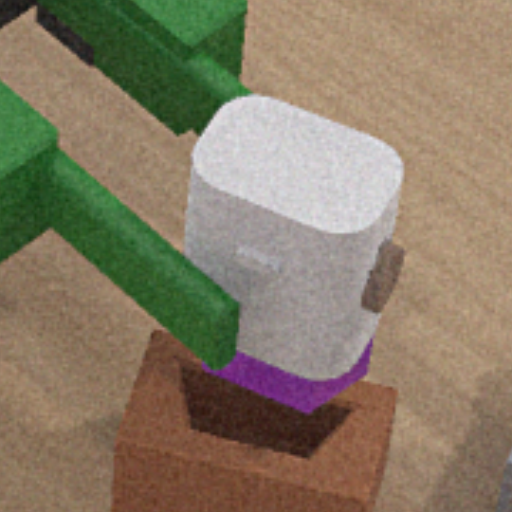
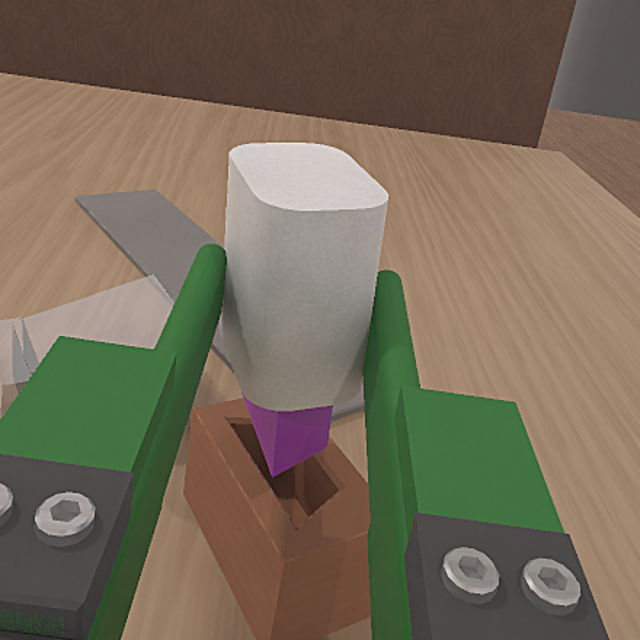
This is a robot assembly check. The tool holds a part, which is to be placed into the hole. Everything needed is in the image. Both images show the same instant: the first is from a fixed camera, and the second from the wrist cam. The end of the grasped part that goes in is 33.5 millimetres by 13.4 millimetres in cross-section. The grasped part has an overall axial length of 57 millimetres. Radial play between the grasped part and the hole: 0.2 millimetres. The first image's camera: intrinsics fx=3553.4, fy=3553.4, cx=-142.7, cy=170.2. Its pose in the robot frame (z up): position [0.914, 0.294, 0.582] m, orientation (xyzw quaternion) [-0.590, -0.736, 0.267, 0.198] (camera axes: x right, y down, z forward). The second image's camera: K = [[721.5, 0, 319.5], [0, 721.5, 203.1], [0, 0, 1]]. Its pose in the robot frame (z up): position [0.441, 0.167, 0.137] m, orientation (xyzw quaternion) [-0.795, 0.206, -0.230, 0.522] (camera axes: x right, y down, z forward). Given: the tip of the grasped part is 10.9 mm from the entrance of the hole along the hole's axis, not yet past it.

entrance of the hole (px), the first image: [257, 412]
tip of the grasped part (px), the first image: [270, 368]
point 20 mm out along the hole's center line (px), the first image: [264, 350]
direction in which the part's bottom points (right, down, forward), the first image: [0.00, 0.67, 0.74]
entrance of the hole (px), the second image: [288, 460]
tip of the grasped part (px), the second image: [281, 420]
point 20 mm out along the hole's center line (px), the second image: [301, 385]
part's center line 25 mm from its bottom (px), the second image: [291, 321]
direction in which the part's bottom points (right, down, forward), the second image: [-0.10, 0.92, 0.38]
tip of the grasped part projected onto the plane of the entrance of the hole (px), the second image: [275, 460]
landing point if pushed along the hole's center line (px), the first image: [266, 402]
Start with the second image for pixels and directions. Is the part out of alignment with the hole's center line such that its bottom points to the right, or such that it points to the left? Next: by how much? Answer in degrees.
3° right
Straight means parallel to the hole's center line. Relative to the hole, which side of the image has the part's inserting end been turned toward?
Right
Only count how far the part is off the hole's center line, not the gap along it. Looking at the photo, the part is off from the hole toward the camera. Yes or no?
Yes
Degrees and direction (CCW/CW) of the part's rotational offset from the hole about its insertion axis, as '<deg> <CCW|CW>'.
11 CW
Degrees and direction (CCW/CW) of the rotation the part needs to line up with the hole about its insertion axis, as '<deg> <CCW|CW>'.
11 CCW
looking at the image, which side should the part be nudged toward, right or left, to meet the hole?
right
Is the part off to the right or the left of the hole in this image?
The left
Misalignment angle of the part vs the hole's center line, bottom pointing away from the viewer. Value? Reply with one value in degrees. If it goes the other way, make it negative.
+2
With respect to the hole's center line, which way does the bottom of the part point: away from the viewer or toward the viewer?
away
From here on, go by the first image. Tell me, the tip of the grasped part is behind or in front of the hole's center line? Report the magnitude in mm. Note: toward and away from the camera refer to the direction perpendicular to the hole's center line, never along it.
2.7 mm behind
